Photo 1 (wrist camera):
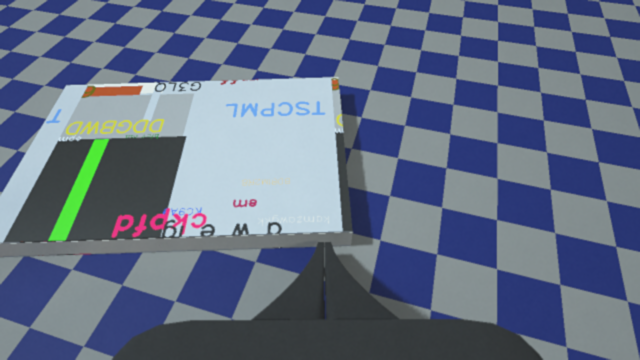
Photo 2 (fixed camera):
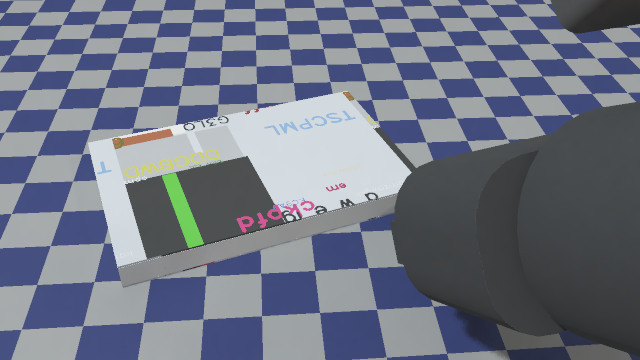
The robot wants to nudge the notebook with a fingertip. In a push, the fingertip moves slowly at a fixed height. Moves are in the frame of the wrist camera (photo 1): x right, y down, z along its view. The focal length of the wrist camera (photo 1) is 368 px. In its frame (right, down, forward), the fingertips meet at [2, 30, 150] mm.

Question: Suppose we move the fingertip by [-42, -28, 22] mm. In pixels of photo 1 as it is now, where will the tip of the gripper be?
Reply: [233, 184]

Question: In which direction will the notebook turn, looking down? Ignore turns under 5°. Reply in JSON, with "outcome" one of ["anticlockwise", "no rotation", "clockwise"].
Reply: {"outcome": "anticlockwise"}

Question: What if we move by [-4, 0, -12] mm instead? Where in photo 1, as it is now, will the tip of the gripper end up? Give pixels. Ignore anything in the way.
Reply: [313, 261]
